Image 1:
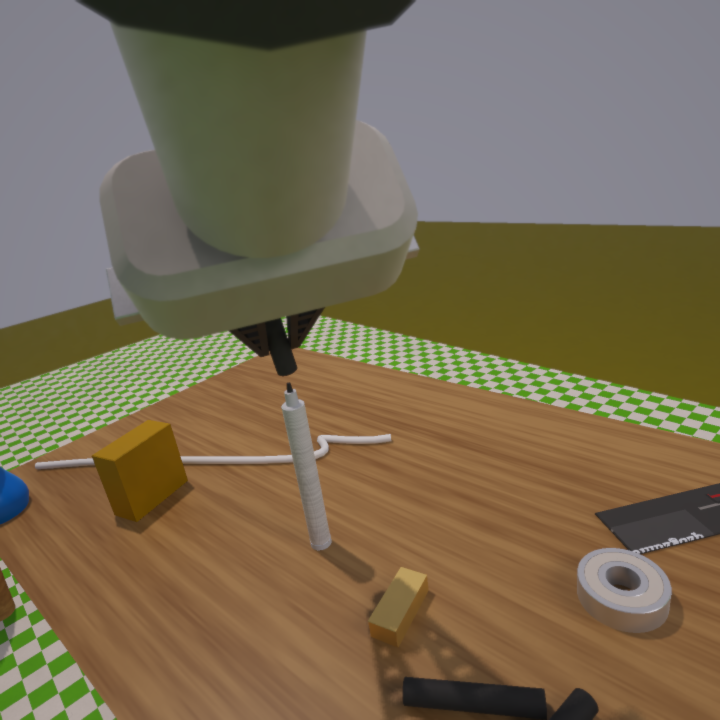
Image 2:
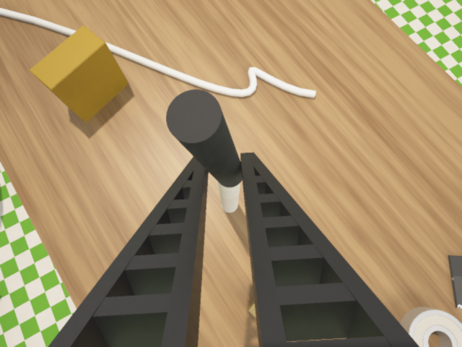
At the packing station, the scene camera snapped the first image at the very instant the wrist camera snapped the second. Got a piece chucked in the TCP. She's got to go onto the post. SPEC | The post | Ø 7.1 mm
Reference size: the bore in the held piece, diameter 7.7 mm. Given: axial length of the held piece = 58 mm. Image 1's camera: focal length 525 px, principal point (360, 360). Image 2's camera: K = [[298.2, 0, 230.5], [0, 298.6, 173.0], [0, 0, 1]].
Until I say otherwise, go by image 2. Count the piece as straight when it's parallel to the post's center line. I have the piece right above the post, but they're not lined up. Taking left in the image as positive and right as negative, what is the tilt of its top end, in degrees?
7°
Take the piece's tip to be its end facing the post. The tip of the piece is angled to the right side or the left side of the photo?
It is angled to the right side.
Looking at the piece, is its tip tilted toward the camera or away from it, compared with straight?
away
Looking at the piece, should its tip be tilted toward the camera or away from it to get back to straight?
toward
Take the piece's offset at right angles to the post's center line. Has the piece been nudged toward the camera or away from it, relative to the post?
Toward it
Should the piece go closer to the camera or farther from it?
Farther
